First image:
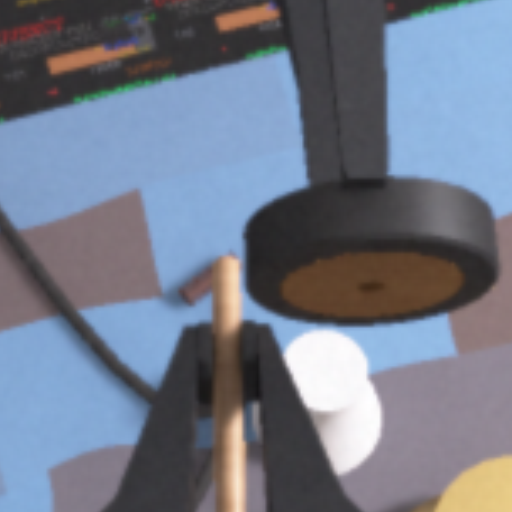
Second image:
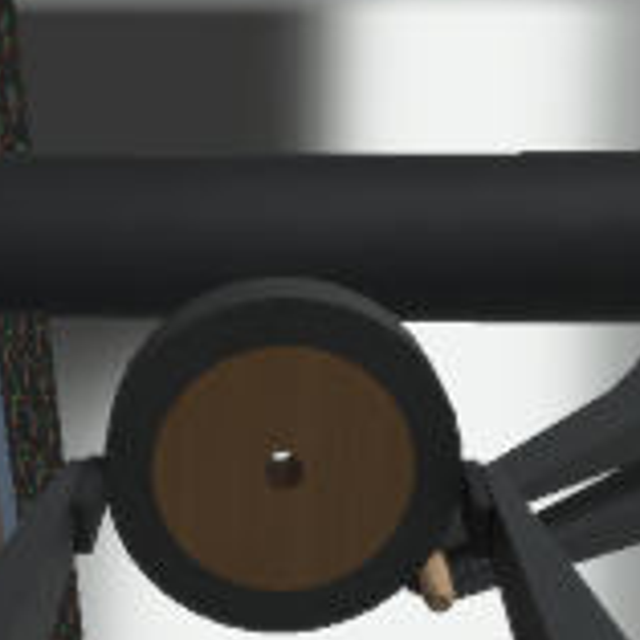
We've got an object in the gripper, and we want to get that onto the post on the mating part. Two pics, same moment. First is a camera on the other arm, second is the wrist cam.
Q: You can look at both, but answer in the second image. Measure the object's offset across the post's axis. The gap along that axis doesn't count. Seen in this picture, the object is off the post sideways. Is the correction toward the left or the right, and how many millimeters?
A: Toward the right, 18 mm

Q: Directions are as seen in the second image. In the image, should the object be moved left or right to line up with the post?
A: Right

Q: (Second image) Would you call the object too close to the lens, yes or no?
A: Yes

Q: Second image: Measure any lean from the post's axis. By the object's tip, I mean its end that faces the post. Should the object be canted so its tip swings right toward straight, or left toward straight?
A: Right

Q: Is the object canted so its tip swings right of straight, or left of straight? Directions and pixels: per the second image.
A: Left
